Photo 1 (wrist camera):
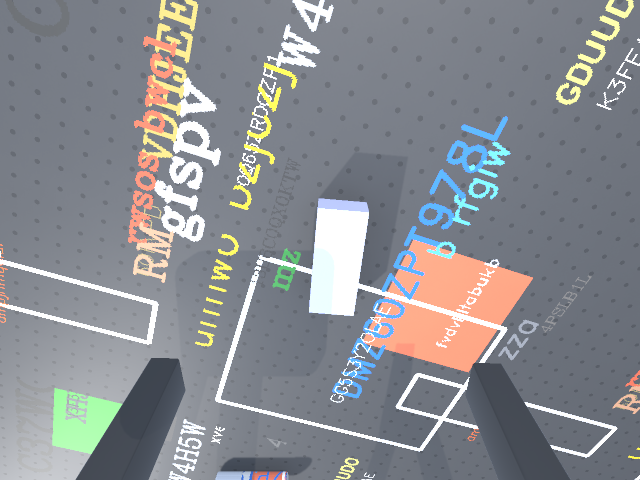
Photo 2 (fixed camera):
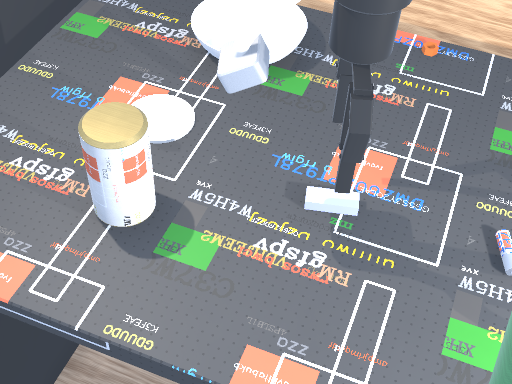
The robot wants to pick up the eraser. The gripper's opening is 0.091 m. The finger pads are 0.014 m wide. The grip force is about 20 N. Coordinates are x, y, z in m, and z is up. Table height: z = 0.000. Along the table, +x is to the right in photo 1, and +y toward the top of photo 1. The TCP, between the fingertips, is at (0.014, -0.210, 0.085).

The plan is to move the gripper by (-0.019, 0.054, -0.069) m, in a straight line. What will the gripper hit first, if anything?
Nothing
